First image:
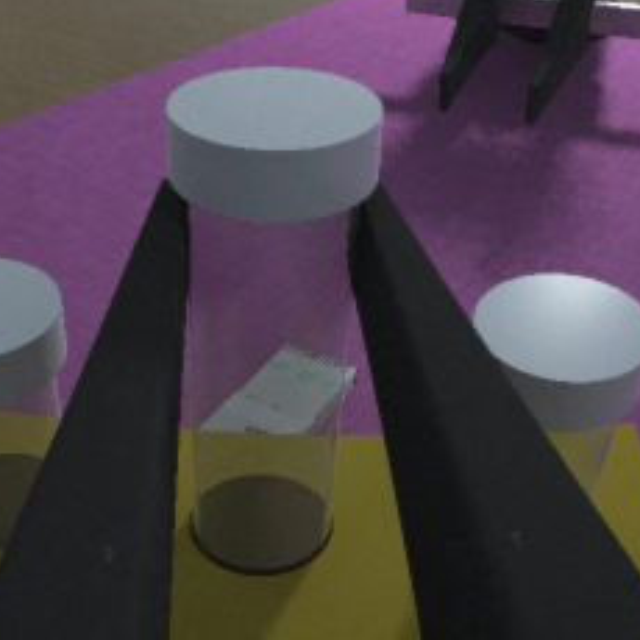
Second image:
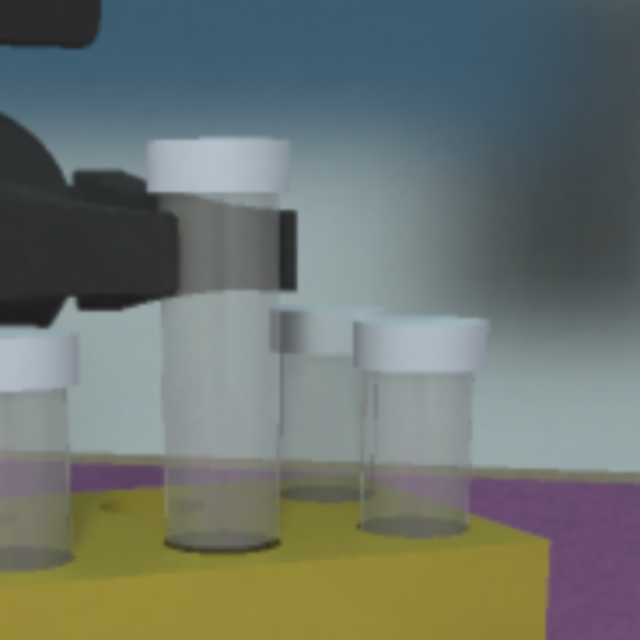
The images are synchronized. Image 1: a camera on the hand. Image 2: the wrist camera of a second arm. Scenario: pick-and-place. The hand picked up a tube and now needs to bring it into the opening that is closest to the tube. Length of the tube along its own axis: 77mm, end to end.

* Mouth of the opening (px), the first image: (260, 522)
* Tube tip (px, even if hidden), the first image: (261, 521)
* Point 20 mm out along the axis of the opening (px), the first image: (262, 441)
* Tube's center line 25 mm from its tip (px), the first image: (265, 417)
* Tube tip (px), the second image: (221, 541)
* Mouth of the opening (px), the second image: (222, 542)
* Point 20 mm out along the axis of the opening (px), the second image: (222, 443)
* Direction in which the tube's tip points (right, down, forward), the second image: [0.01, 0.96, 0.28]
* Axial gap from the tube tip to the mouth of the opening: 0.2 mm
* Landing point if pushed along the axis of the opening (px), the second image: (221, 542)
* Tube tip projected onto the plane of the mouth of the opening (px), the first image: (261, 522)
